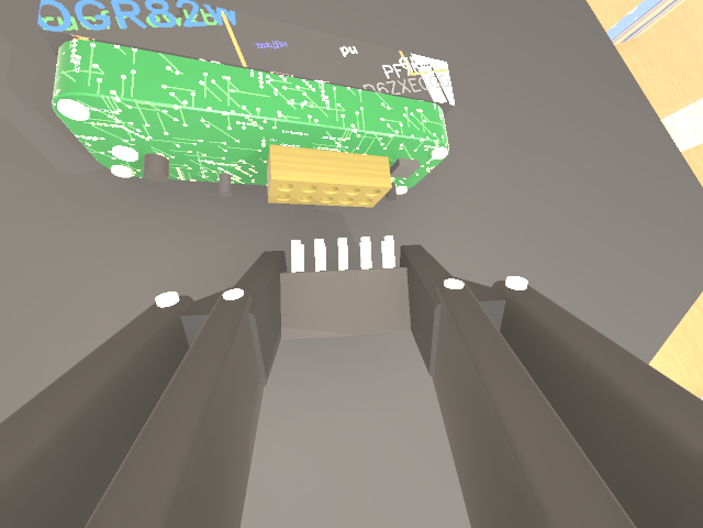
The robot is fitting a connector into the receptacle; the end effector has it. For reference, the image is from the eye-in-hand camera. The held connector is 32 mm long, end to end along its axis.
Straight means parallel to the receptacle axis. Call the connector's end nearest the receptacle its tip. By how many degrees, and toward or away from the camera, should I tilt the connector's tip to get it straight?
4 degrees, away from the camera.

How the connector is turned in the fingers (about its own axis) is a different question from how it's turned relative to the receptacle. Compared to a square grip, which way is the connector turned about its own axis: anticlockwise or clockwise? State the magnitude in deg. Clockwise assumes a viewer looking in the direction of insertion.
0 deg

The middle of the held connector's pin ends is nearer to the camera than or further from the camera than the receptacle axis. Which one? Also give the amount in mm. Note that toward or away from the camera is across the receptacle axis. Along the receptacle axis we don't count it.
0.7 mm further

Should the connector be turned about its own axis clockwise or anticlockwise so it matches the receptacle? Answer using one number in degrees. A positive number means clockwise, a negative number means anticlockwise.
18
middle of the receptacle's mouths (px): x=329, y=195
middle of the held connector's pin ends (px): x=342, y=241
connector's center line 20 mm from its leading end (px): x=345, y=297
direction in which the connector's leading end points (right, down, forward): [-0.05, -0.99, 0.12]
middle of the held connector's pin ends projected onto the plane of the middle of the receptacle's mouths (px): x=338, y=195
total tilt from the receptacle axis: 5 deg
